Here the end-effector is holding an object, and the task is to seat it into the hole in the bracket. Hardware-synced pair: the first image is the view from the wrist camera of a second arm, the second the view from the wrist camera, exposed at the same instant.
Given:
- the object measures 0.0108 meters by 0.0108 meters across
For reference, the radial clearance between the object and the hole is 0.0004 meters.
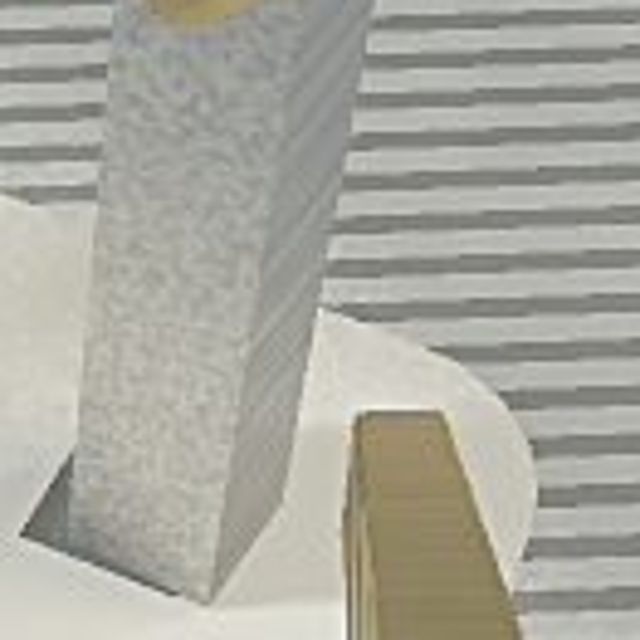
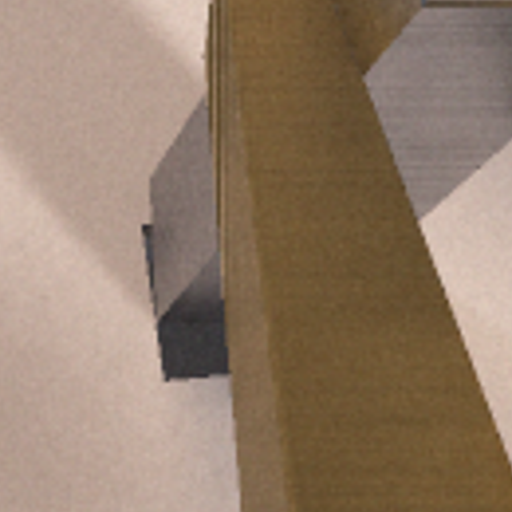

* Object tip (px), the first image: [174, 523]
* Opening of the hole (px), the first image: [131, 507]
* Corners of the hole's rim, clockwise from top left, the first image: [89, 421], [243, 479], [175, 598], [18, 535]
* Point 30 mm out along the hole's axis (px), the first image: [168, 189]
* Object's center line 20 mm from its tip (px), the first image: [202, 320]
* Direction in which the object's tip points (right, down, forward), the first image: [0.00, 0.62, 0.78]
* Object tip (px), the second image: [226, 250]
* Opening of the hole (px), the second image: [231, 294]
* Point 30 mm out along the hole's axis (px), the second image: [318, 202]
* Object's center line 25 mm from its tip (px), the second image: [295, 170]
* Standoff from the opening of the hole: 0.1 mm
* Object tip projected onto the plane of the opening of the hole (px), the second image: [225, 251]
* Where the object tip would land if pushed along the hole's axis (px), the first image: [174, 524]
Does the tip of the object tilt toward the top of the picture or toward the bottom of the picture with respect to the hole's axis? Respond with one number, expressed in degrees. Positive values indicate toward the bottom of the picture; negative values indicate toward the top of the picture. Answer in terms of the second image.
0
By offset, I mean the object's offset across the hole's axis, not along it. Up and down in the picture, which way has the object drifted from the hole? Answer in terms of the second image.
Up
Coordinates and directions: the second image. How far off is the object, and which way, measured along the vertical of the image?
3.2 mm toward the top
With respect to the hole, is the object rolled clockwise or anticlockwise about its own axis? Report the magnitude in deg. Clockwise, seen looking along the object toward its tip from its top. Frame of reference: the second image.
6° clockwise
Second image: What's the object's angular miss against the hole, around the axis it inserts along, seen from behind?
6 degrees clockwise
